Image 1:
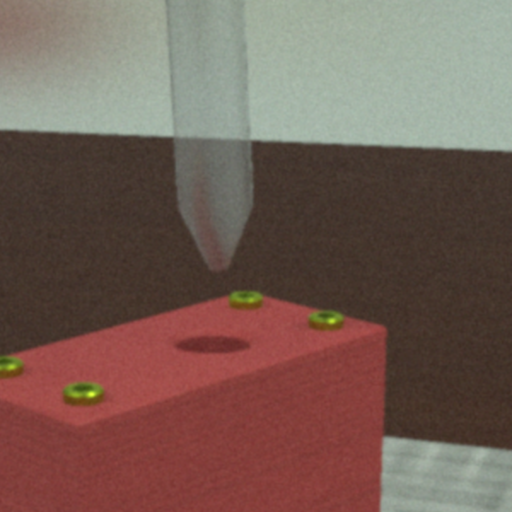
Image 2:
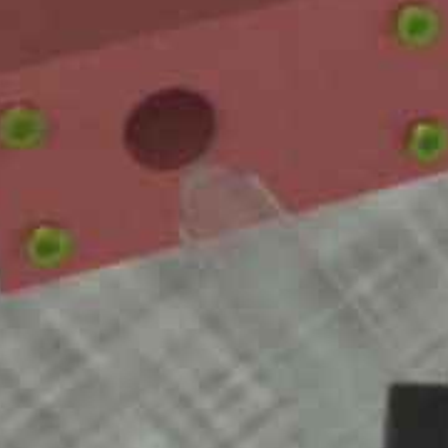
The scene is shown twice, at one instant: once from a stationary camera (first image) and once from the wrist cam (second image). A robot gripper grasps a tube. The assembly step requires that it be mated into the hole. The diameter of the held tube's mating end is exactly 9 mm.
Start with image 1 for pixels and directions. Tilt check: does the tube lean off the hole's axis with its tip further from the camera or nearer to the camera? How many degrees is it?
6° further

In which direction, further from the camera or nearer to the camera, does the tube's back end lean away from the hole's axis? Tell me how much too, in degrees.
6° nearer

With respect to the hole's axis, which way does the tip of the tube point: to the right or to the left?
Right

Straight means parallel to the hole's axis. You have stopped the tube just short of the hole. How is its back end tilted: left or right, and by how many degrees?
Left, 3°

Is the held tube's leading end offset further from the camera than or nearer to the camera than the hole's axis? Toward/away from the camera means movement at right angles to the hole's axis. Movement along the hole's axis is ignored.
Nearer
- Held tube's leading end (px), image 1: [218, 267]
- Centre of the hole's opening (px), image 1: [212, 340]
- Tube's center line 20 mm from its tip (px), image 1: [210, 107]
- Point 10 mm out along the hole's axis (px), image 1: [212, 262]
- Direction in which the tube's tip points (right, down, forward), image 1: [0.05, 0.90, 0.44]
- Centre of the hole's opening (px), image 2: [171, 134]
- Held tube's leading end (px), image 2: [194, 173]
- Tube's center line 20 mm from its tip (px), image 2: [271, 278]
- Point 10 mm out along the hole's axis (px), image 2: [195, 187]
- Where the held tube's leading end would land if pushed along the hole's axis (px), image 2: [171, 123]
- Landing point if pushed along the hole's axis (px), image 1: [219, 342]

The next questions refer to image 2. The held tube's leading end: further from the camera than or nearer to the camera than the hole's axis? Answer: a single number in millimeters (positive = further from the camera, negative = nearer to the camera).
-1

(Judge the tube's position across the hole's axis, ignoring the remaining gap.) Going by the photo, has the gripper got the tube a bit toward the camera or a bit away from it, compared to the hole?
A bit toward the camera, 1 mm.
